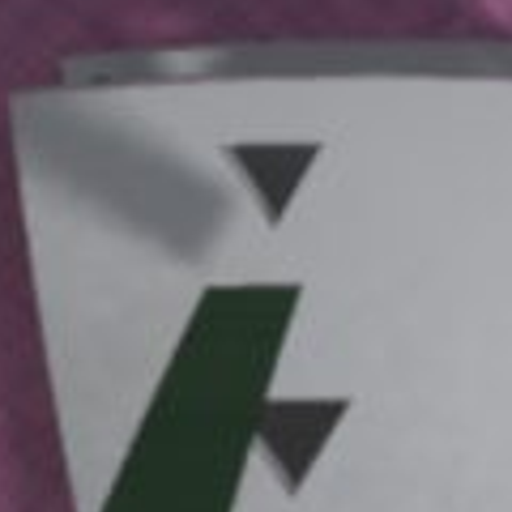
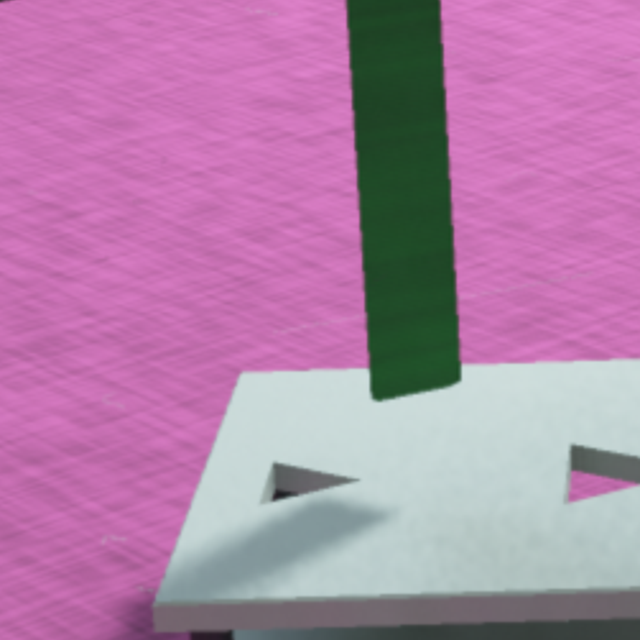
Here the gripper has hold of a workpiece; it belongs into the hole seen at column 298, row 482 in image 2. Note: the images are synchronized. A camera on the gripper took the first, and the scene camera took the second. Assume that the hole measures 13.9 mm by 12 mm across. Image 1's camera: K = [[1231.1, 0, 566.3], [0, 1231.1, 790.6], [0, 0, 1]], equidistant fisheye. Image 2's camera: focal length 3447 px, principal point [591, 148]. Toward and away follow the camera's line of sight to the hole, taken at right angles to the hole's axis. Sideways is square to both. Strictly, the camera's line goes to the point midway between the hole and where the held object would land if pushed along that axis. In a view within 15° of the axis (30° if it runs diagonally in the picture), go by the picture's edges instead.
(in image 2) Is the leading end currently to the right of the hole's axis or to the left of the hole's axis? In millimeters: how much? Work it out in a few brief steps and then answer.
Leading end at [404, 388], hole at [298, 482]
Gap along the axis ≈ 11.8 mm
Pushed straight in, it lands at [411, 478]
Its miss has a component of 113.1 px to the right
Scale that way ≈ 8.18 px/mm
Offset = 113.1 / 8.18 = 13.8 mm
=> right, 13.8 mm
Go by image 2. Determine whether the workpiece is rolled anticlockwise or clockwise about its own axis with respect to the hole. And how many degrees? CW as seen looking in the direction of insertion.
0°
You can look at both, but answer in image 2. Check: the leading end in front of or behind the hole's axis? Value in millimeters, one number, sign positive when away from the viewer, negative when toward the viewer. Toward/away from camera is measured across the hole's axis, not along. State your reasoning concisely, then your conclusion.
Image 2: leading end at [404, 388], hole at [298, 482]
Image 1: leading end at [257, 307], hole at [271, 172]
Let g be the gap along the axis, d the offset away from image 2's camera, and s the offset to the right in image 2
s ≈ 13.8 mm
In image 2 it looks 10.1 mm out along the axis: 0.93 g + 0.38 d - 0.01 s = 10.1
In image 1 it looks 14.9 mm out along the axis: 0.35 g - 0.63 d + 0.69 s = 14.9
Solving: g = 11.8 mm, d = -2.0 mm
=> -2.0
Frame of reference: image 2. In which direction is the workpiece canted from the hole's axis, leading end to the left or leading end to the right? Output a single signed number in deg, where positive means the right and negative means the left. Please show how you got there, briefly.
Leading end at [404, 388]
30 mm back along its center line: [390, 148]
If it were straight, that would be at [388, 152]
The difference has a component of 2.6 px to the right
At about 8.41 px/mm, that's 2.6 / 8.41 = 0.3 mm
Its tail end leans asin(0.3 / 30) = 1° that way, so its leading end points to the left
=> -1
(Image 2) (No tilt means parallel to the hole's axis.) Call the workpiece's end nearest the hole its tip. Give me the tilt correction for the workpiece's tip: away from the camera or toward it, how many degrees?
Away from the camera, 3°
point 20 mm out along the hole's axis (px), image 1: [235, 225]
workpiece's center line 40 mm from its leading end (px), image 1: [194, 476]
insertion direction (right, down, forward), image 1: [-0.01, -0.72, 0.70]
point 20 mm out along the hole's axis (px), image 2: [285, 328]
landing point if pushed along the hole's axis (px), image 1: [275, 272]
